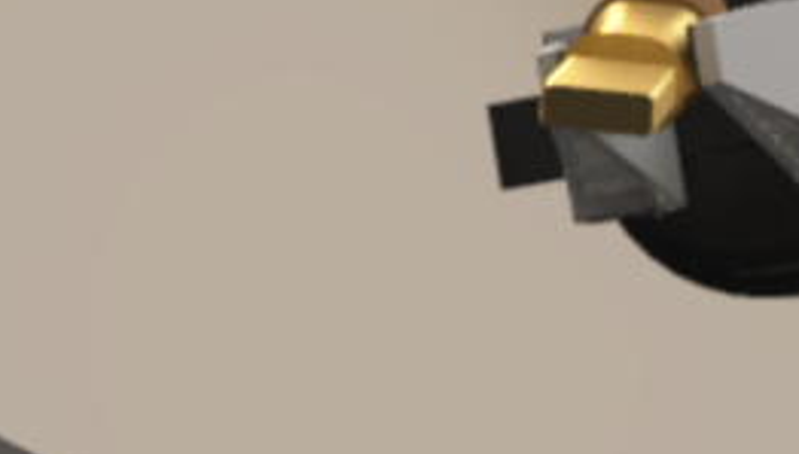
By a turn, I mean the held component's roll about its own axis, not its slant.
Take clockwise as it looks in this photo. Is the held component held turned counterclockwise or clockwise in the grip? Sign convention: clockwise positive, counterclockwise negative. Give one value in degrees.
17

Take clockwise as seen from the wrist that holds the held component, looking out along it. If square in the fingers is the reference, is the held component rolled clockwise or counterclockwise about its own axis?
counterclockwise

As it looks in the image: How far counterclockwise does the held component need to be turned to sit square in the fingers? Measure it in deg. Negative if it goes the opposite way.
17

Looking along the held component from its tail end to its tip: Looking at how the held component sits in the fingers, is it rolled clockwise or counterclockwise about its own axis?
counterclockwise
